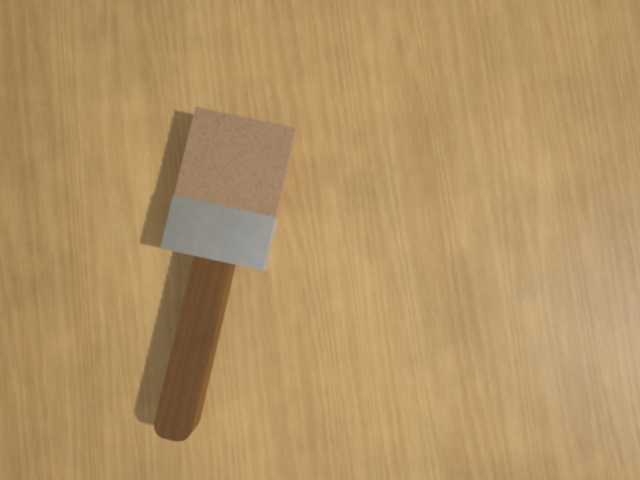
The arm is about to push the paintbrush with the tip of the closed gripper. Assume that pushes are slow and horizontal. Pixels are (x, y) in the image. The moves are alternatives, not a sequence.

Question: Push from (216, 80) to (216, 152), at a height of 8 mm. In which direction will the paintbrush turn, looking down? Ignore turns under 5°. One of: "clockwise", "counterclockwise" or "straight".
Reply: straight

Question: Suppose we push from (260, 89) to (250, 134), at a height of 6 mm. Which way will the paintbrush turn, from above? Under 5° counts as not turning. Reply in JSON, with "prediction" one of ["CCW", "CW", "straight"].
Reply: {"prediction": "straight"}

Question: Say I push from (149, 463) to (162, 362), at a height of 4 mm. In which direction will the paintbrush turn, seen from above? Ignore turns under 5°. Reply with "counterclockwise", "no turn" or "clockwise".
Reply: no turn
